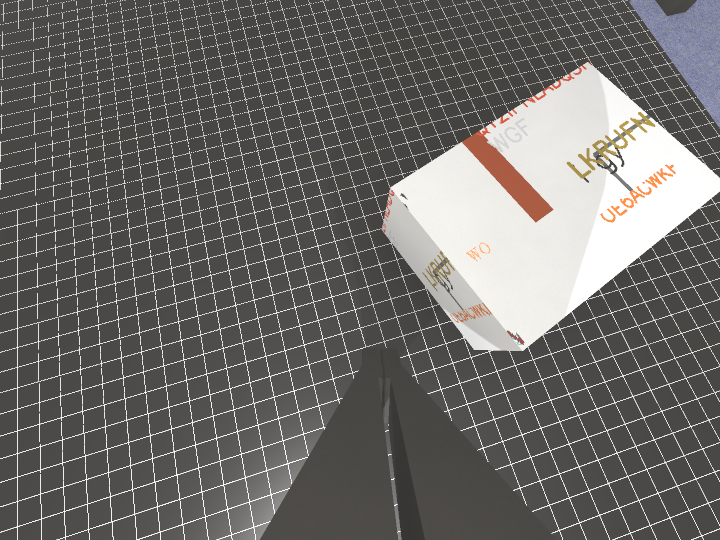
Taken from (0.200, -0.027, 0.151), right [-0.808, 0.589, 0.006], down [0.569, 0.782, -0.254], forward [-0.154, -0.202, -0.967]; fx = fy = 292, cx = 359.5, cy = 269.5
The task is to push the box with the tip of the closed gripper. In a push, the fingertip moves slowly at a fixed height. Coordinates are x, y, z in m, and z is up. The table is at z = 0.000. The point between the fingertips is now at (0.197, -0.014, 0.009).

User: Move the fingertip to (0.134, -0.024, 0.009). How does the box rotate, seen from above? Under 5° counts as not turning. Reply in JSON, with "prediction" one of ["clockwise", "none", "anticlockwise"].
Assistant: {"prediction": "none"}
